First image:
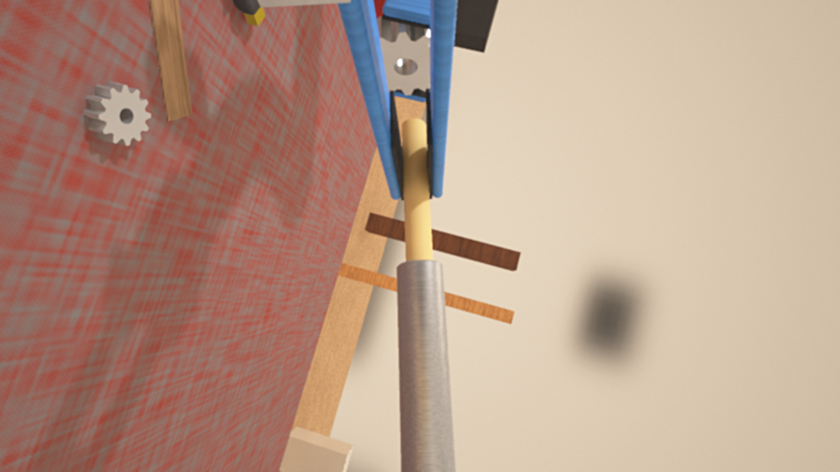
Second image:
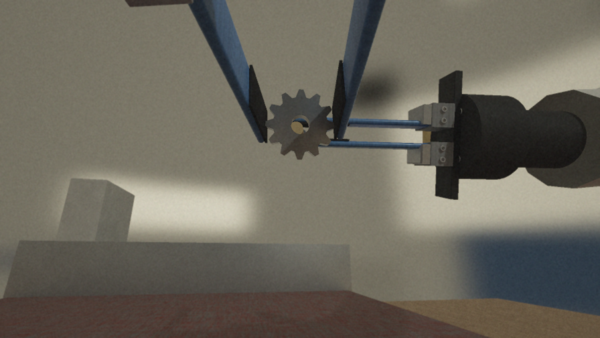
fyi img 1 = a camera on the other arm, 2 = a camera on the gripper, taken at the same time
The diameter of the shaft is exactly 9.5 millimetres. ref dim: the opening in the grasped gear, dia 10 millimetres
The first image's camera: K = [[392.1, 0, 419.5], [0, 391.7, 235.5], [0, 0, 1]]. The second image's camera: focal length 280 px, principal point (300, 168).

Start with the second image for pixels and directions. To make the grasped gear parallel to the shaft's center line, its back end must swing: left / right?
Left

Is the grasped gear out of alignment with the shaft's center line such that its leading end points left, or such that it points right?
Left

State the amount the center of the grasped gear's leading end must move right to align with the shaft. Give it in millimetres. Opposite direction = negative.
-3

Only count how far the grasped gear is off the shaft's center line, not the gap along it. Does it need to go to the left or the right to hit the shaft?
left

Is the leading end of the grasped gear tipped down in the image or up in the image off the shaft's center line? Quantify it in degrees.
0.3° down

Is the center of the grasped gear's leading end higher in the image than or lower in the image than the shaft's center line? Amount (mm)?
2 mm lower

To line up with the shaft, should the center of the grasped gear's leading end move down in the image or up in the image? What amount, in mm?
2 mm up
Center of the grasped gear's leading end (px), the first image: (405, 67)
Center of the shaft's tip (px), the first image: (413, 125)
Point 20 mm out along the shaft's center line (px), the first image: (411, 85)
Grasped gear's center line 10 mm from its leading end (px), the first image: (405, 47)
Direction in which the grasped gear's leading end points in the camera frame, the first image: [0.04, 0.96, -0.29]
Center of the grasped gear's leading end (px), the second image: (299, 127)
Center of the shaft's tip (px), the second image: (295, 128)
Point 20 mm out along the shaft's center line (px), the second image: (294, 124)
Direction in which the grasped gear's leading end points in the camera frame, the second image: [-0.03, -0.02, 1.00]
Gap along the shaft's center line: 27 mm
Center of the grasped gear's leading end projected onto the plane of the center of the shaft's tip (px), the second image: (300, 132)
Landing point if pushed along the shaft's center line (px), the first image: (407, 120)

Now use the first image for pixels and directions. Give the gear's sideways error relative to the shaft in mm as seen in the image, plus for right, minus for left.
-2 mm

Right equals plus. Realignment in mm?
2 mm

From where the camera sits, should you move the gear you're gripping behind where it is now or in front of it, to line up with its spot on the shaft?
Behind

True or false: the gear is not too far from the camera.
True
